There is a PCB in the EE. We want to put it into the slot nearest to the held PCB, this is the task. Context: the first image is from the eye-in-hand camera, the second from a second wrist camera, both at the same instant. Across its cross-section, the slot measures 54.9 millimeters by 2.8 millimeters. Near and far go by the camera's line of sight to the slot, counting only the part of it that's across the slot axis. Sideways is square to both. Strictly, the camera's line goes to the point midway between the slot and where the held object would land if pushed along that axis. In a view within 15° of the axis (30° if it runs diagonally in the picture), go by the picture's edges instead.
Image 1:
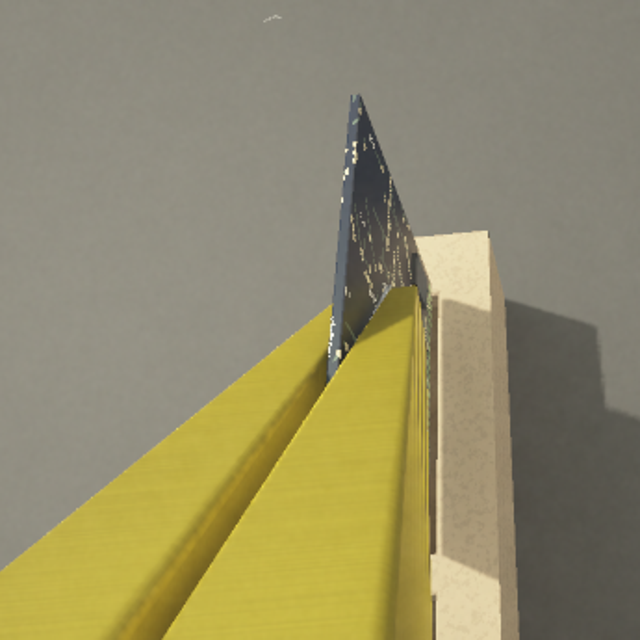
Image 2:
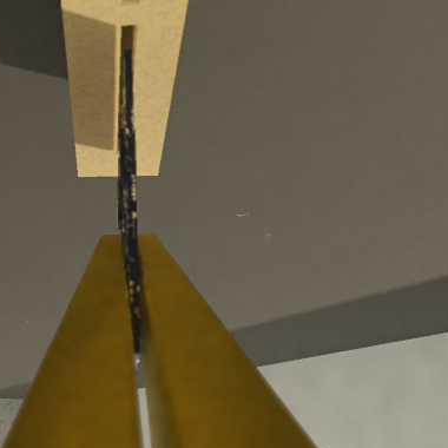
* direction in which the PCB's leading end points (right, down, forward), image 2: [-0.01, -0.96, 0.27]
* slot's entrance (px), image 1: (430, 412)

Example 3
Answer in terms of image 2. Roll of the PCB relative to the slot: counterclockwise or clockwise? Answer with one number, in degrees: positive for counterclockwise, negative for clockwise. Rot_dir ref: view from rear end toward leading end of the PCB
0
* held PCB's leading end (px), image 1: (426, 402)

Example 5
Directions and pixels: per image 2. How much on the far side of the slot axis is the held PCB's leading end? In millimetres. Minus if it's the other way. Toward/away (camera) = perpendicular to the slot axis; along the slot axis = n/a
0.5
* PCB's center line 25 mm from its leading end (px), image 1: (399, 348)
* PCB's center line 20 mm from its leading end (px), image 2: (126, 193)
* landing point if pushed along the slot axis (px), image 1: (430, 410)
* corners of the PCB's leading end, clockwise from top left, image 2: (124, 51), (132, 51), (125, 165), (119, 165)
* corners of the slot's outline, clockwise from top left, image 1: (425, 294), (437, 293), (436, 553), (421, 554)
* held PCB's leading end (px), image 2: (124, 117)
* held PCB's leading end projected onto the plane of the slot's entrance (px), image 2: (124, 101)
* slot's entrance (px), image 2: (124, 100)
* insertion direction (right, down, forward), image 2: [-0.01, -0.96, 0.28]
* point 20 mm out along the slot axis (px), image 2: (126, 175)
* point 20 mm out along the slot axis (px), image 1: (410, 372)

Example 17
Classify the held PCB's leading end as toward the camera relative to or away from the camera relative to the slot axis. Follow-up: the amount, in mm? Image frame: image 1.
away, 0.5 mm
